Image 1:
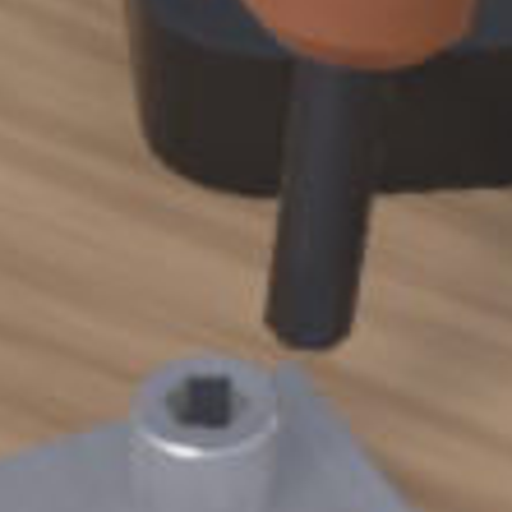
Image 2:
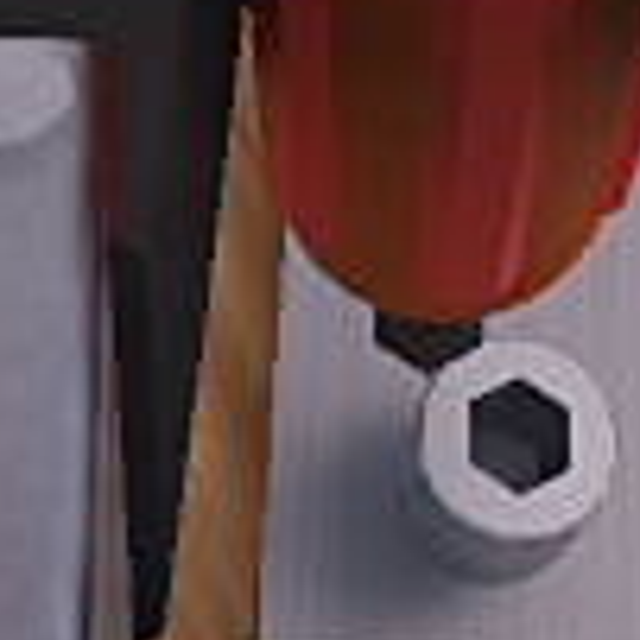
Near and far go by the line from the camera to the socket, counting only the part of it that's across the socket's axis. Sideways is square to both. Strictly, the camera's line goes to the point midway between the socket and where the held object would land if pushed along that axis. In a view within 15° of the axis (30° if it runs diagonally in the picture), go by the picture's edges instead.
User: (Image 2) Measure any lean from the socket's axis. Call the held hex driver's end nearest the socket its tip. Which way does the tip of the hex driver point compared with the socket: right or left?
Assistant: Right
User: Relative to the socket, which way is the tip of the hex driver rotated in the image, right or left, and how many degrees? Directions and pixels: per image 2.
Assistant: Right, 6 degrees
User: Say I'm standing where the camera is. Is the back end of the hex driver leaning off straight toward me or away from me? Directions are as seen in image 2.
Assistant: Toward
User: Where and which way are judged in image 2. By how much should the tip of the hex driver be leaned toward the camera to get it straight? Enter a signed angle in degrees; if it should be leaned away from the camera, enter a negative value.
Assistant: 9°
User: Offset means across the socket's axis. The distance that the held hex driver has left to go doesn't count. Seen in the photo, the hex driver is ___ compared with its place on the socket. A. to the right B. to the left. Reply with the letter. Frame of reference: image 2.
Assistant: B
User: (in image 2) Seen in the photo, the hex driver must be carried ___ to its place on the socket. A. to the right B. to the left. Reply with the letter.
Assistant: A
